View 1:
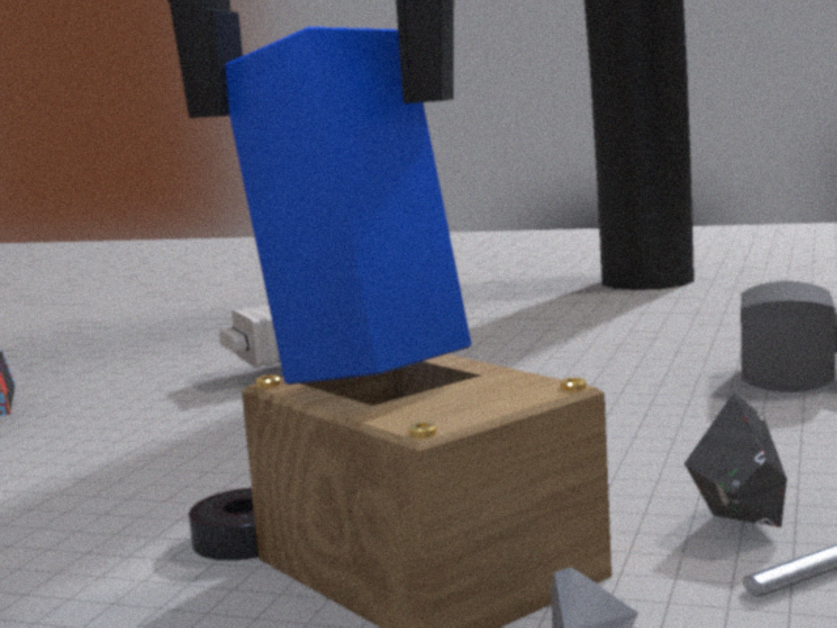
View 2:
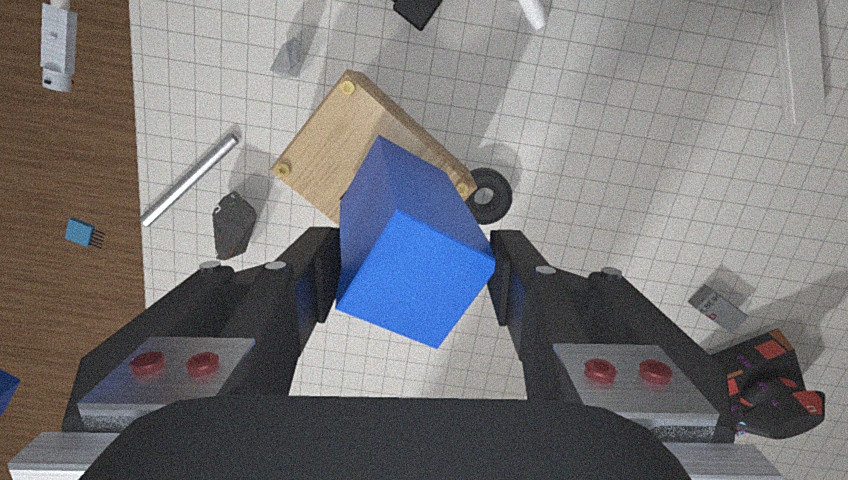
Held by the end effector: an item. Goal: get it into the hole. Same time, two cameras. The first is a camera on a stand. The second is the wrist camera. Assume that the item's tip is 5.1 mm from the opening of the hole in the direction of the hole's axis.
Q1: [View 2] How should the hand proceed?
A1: Swing the item's back end 9° left and 8° up in the image, pivoting on its tip. Roll it 10° clockwise, as seen from its back end. Shift the item 0.8 mm left and 5.7 mm down in the image. Then slide it straight in.
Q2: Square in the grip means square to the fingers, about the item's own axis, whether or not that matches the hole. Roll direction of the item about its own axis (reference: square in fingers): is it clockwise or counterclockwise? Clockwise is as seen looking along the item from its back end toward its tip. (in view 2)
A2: clockwise
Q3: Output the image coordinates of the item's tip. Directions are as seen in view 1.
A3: (379, 366)
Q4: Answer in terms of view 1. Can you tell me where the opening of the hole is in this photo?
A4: (387, 378)
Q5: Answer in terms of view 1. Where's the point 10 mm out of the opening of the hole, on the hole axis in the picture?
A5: (384, 343)
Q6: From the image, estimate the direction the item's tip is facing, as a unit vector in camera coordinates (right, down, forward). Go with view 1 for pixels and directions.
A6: [0.20, 0.98, 0.04]
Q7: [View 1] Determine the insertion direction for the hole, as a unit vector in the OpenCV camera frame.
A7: [0.07, 0.98, 0.20]
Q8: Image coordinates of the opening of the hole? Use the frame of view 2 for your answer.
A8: (392, 196)
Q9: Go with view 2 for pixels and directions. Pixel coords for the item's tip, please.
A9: (393, 186)
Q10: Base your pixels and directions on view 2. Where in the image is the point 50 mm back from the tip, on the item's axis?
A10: (405, 233)
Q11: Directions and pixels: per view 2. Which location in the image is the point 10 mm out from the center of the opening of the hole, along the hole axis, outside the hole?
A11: (391, 201)
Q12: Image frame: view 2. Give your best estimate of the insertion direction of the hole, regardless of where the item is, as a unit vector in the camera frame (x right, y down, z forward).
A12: [0.01, -0.33, 0.94]
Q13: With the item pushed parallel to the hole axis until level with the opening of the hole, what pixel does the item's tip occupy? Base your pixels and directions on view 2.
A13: (394, 184)
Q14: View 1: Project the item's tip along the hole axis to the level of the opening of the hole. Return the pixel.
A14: (380, 384)
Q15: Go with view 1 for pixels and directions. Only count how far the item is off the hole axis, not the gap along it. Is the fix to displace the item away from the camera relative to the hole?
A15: Yes
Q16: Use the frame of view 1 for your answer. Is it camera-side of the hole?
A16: Yes.
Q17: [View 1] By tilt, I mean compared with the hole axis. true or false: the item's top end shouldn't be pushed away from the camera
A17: true
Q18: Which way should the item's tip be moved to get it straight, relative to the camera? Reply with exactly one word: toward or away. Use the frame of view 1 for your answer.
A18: away
